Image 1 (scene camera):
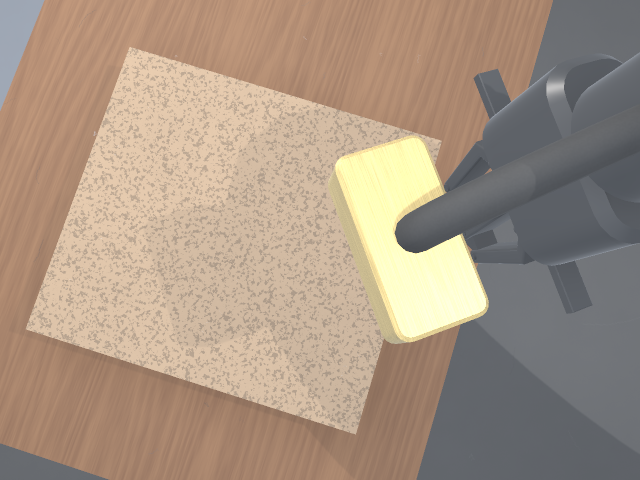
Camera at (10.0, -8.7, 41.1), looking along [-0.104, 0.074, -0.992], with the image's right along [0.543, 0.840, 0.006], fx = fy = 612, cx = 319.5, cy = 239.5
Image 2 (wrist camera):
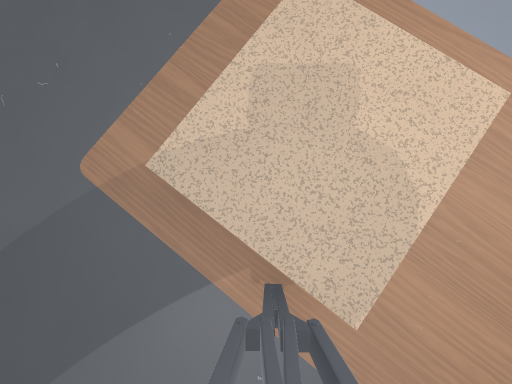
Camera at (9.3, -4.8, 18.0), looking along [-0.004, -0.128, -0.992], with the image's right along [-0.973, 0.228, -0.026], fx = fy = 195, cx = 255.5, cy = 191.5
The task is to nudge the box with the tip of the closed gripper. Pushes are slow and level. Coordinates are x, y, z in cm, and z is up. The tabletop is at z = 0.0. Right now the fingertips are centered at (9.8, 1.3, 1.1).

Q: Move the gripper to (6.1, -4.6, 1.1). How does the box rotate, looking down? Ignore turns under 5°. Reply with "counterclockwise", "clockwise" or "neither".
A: neither
